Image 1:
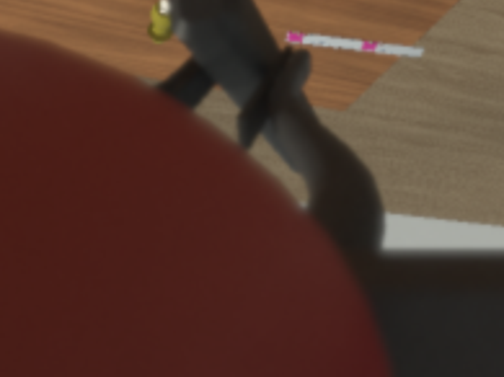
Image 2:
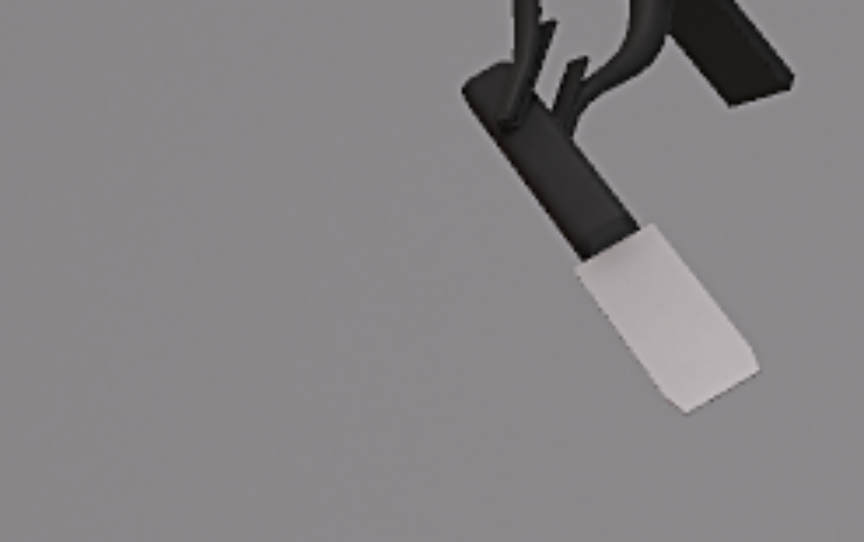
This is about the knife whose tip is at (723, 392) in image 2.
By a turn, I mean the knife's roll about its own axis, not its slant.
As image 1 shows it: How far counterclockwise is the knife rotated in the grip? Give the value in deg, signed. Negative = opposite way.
12

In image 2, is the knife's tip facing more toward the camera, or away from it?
Toward
